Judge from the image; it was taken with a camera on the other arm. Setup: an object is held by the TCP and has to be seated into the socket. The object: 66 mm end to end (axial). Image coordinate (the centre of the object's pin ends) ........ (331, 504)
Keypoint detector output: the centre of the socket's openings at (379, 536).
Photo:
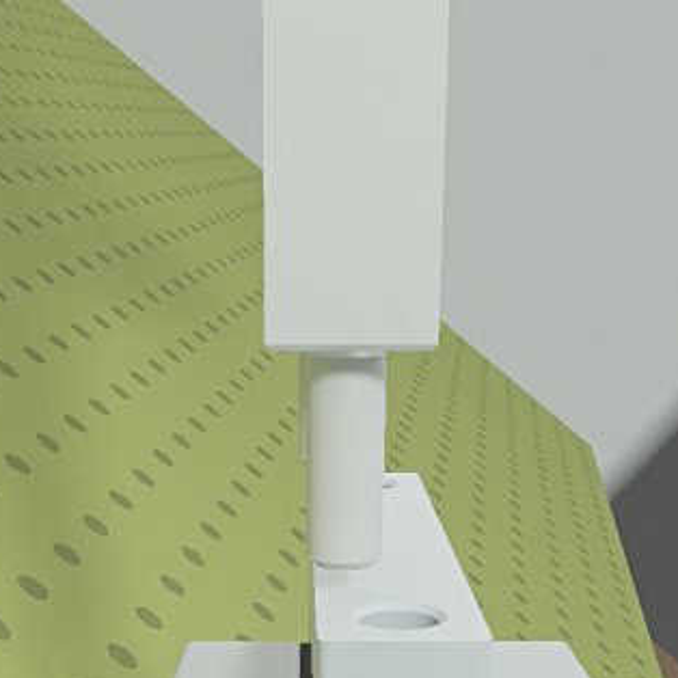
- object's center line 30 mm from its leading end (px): (335, 106)
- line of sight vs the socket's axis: 76 degrees
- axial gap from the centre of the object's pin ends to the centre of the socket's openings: 2 mm
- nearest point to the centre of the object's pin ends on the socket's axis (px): (379, 515)

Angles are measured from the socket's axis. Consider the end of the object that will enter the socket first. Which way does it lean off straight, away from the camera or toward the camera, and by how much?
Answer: Toward the camera, 2°

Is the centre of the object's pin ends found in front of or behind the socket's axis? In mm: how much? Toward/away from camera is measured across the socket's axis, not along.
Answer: behind, 4 mm

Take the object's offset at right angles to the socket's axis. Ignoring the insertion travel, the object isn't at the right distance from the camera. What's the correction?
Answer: Bring it closer to the camera.

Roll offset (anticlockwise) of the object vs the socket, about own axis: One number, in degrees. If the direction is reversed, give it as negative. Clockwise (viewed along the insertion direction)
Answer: 1
